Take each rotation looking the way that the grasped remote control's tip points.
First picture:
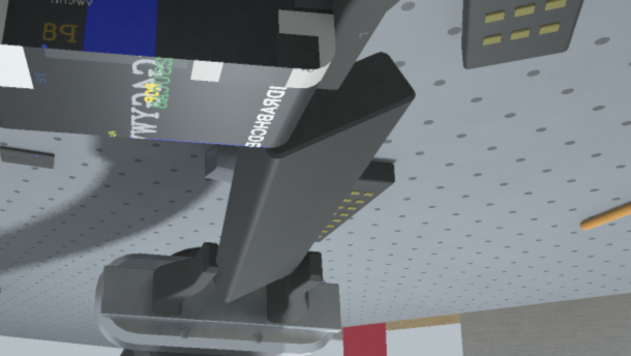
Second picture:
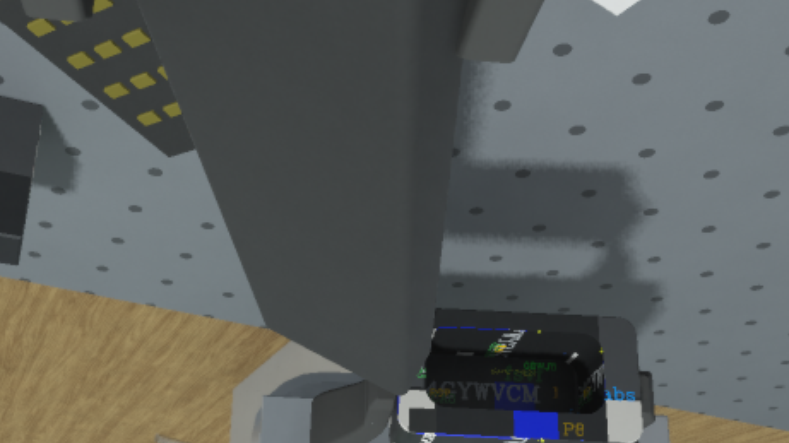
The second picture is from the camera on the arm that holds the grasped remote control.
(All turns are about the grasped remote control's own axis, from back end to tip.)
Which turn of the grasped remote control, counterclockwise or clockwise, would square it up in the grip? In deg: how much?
counterclockwise, 27°
